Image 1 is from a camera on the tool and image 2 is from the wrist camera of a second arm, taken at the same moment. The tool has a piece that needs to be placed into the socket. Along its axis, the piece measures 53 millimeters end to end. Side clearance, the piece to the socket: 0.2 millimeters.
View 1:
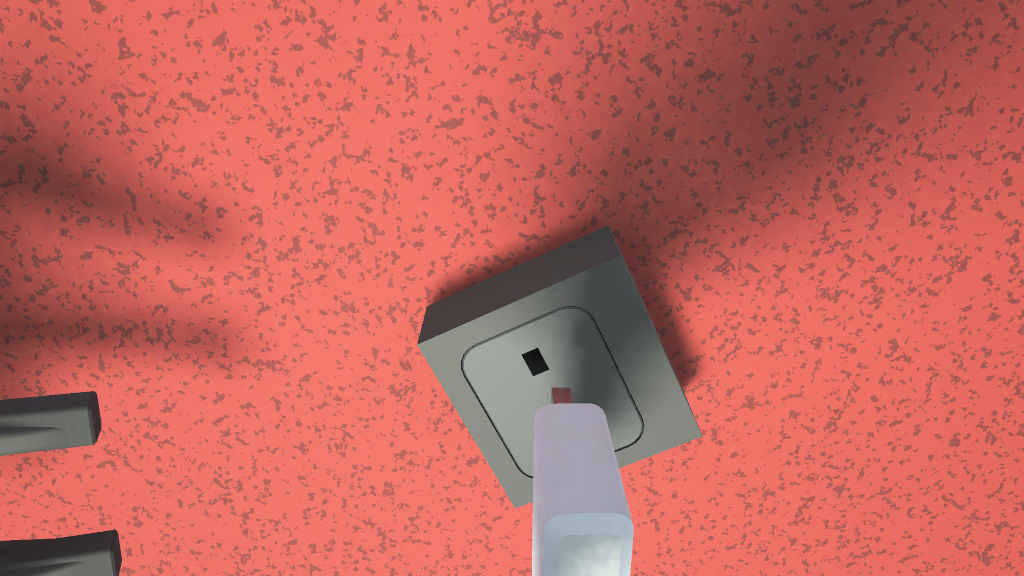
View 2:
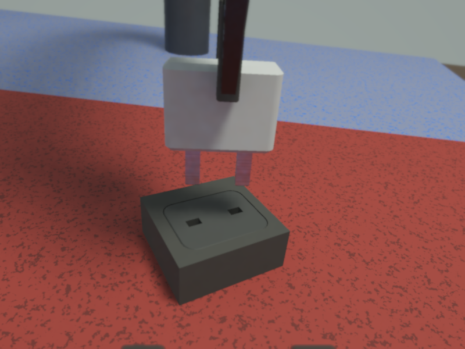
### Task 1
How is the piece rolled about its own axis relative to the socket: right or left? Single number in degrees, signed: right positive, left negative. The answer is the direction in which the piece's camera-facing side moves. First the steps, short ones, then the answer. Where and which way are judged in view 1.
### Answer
Across its tip, its midline runs from (550, 441) to (567, 441)
Matched to the socket, that would run from (550, 444) to (567, 437)
So it's rolled about 26° right
Answer: 26
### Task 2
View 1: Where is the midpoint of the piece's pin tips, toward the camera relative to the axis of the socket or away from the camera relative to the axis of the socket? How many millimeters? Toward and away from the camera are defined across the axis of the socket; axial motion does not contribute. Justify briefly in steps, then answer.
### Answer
View 1: tip at (558, 441), socket at (554, 397)
View 2: tip at (217, 183), socket at (215, 216)
Let g be the gap along the axis, d the offset away from view 1's camera, and s the offset to the right in view 1
s ≈ 0.1 mm
In view 1 it looks 9.8 mm out along the axis: 0.53 g + 0.85 d = 9.8
In view 2 it looks 14.6 mm out along the axis: 0.79 g + 0.1 d + 0.6 s = 14.6
Solving: g = 18.4 mm, d = 0.1 mm
Answer: 0.1 mm away
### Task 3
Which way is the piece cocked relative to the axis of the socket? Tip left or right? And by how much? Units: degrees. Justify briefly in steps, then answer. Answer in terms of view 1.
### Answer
Tip at (558, 441)
30 mm back along its center line: (571, 534)
If it were straight, that would be at (568, 535)
The difference has a component of 3.4 px right
At about 5.38 px/mm, that's 3.4 / 5.38 = 0.6 mm
Its rear end leans asin(0.6 / 30) = 1° that way, so its tip points left
Answer: 1 degree left
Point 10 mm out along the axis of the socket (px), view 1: (556, 420)
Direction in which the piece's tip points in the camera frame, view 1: [-0.02, -0.39, 0.92]
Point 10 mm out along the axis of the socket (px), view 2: (216, 199)
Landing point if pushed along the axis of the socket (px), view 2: (215, 216)
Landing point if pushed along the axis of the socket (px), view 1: (554, 397)
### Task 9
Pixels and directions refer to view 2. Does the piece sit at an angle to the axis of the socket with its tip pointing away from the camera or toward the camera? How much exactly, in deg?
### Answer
1 degree toward
